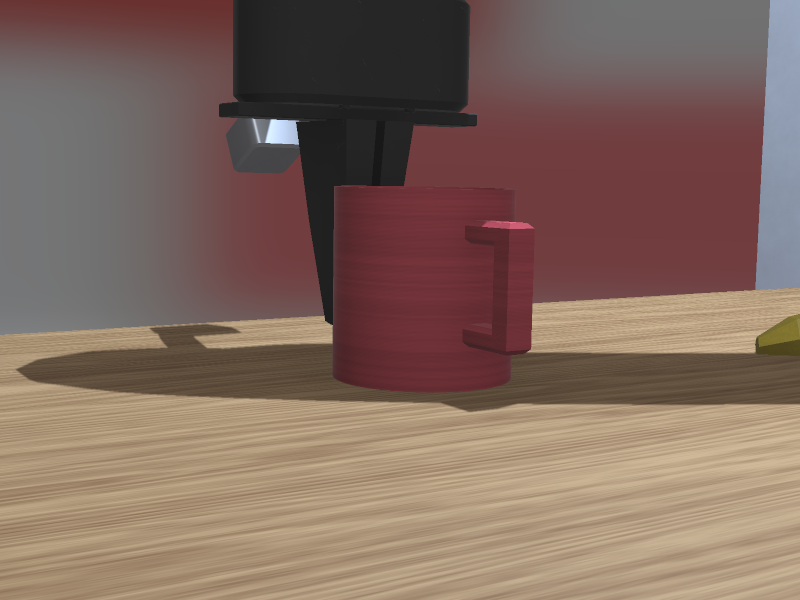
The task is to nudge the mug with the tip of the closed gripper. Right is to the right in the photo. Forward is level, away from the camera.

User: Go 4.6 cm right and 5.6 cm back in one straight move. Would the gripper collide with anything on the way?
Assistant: Yes.
